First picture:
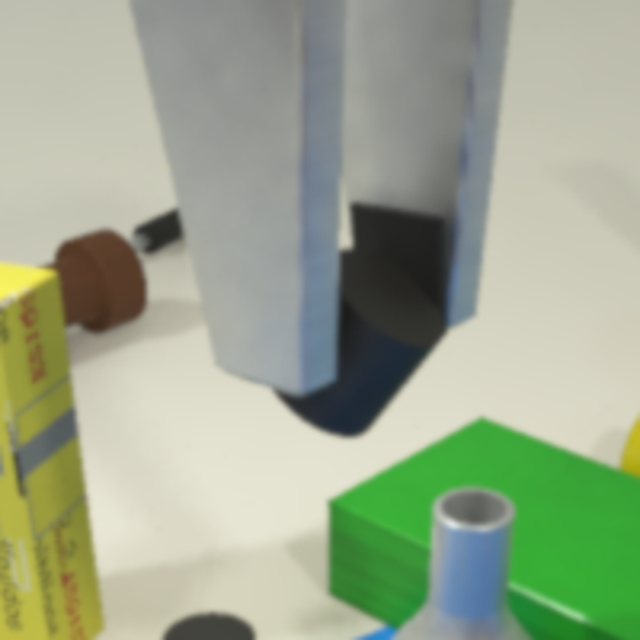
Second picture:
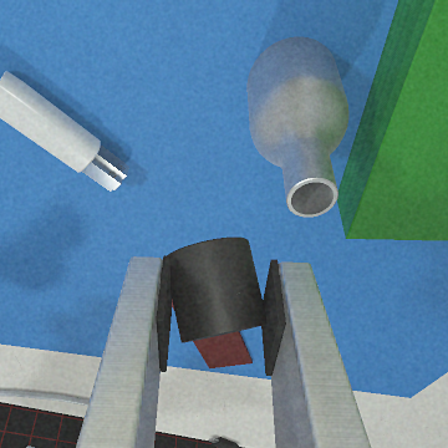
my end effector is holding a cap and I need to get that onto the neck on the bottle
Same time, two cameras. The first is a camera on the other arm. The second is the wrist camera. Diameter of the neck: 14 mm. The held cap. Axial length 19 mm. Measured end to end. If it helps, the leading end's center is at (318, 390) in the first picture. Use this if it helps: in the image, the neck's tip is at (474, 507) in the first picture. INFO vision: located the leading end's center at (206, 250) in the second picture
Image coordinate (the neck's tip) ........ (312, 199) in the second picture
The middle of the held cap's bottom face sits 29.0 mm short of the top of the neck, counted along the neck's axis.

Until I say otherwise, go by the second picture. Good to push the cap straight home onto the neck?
Not yet. Tilt the cap's rear end 8 degrees to the left and 33 degrees nearer to the camera, pivoting on its leading end. Move the cap 26.7 mm to the right and 14.4 mm further from the camera. Then push it straight on.
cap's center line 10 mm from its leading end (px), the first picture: (353, 342)
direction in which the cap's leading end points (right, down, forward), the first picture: [-0.53, 0.59, 0.61]
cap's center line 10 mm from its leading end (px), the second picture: (215, 294)
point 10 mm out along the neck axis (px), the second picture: (316, 224)
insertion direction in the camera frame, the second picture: [0.03, -0.81, 0.59]
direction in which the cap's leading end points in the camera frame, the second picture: [-0.21, -0.97, 0.09]
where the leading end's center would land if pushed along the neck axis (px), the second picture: (208, 168)
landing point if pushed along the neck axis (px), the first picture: (319, 554)
